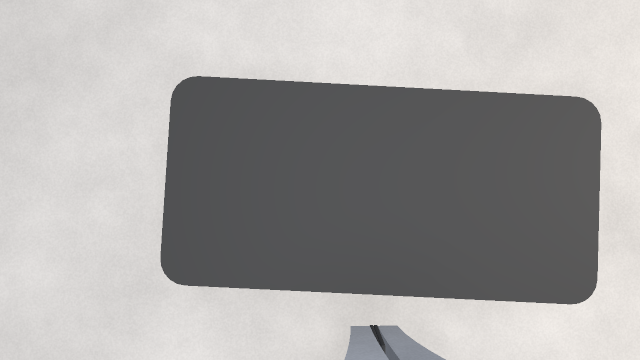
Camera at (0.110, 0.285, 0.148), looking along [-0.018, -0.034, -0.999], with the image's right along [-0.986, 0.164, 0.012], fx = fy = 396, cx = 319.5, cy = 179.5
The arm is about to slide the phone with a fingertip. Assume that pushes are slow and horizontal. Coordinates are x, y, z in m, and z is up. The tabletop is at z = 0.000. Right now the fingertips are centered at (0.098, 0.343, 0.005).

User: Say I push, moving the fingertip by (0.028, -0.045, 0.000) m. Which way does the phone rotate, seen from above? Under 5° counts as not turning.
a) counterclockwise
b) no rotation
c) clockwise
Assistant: c

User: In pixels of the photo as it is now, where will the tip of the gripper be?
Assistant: (276, 238)

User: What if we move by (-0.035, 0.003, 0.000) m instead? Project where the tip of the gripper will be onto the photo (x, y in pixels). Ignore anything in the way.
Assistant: (469, 342)

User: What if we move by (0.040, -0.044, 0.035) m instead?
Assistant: (219, 263)

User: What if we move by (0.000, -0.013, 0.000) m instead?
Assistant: (367, 313)
